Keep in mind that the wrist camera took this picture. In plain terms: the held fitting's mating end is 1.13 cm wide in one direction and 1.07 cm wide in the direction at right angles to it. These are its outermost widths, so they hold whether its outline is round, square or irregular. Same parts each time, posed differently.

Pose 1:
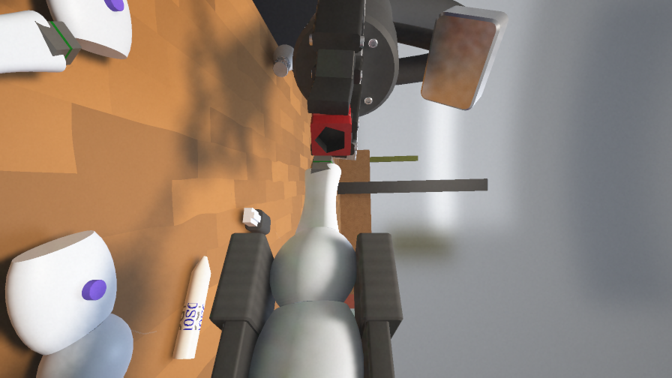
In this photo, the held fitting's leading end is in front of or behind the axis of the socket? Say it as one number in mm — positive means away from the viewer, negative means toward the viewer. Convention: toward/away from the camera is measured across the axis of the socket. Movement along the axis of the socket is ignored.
5.1

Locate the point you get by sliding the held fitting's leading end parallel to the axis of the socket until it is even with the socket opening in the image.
(324, 150)

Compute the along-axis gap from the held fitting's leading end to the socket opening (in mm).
10.0 mm

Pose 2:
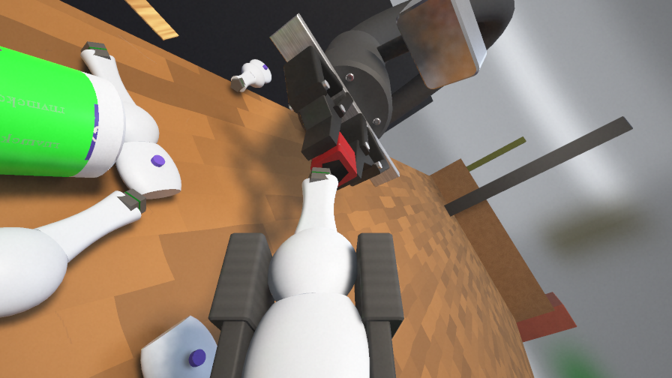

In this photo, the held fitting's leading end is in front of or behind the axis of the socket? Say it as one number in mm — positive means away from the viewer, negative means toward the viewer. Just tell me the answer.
-4.8

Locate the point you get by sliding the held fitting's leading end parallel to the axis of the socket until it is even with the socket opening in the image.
(321, 162)

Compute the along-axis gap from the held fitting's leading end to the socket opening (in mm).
13.1 mm

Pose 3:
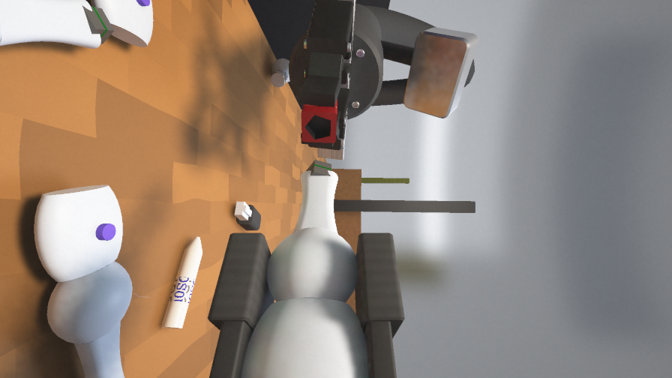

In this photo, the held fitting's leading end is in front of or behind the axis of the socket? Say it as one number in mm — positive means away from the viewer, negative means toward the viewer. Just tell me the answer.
4.2

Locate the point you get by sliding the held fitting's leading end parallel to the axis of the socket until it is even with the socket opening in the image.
(322, 136)

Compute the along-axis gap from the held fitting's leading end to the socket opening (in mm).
29.0 mm
